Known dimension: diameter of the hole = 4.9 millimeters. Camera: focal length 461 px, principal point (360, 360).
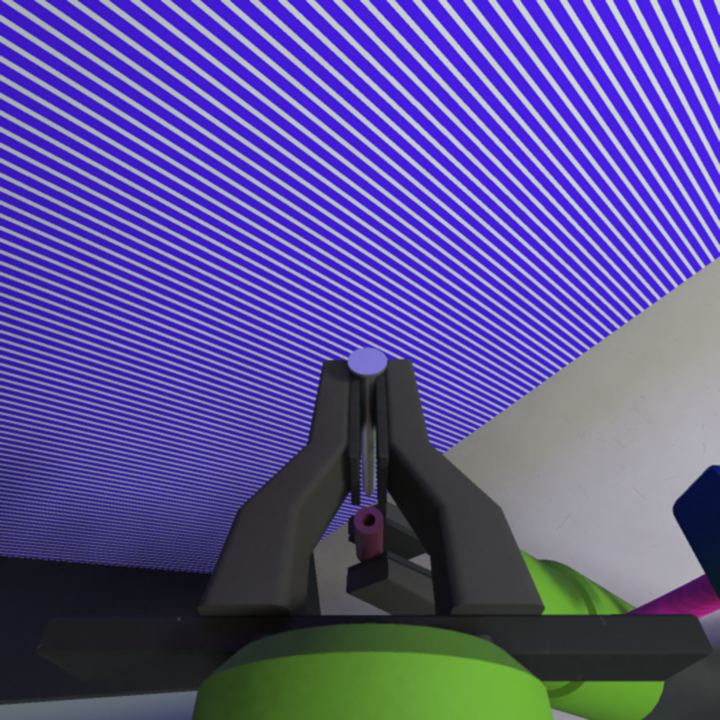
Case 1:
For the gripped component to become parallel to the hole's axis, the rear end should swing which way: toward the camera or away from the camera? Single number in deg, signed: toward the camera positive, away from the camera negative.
0
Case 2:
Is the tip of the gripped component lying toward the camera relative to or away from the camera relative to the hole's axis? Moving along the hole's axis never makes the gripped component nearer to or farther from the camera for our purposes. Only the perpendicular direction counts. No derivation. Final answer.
Away
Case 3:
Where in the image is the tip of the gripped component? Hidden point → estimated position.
(368, 497)
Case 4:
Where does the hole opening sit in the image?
(368, 519)
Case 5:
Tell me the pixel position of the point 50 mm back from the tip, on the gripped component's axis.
(367, 402)
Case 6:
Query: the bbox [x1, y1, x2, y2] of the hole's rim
[361, 513, 375, 526]
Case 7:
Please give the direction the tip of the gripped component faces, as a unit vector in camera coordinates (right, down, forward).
[0.02, 0.73, 0.69]
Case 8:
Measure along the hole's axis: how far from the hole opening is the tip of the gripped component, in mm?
8.9 mm
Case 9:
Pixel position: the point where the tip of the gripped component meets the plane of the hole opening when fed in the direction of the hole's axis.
(369, 509)
